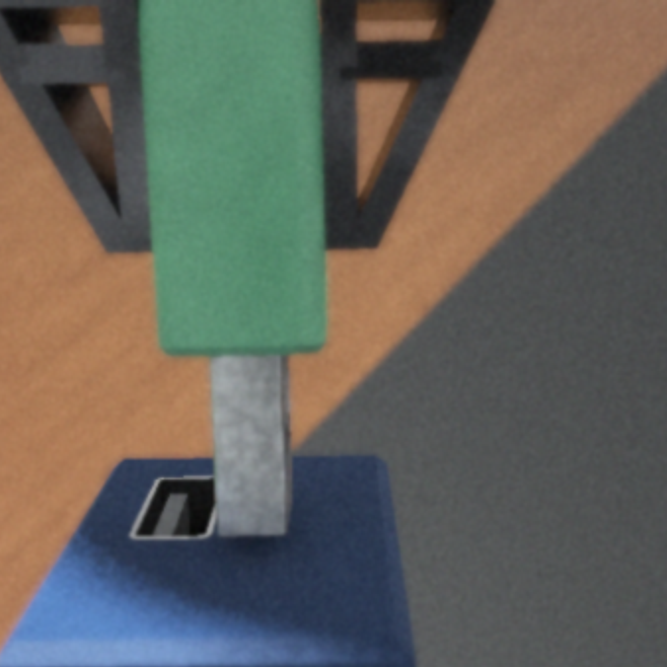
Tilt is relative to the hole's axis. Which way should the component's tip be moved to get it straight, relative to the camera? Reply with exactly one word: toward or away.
away
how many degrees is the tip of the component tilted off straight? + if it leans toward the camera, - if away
+6°
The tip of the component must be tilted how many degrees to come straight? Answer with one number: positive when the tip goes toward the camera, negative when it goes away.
-6°
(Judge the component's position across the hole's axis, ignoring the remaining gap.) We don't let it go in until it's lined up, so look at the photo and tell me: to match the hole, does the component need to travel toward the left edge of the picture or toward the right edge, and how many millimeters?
Toward the left edge, 5.4 mm
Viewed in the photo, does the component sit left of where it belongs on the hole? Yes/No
No
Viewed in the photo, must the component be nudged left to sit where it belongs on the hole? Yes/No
Yes
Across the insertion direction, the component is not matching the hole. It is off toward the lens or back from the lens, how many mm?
Toward the lens, 4.7 mm.
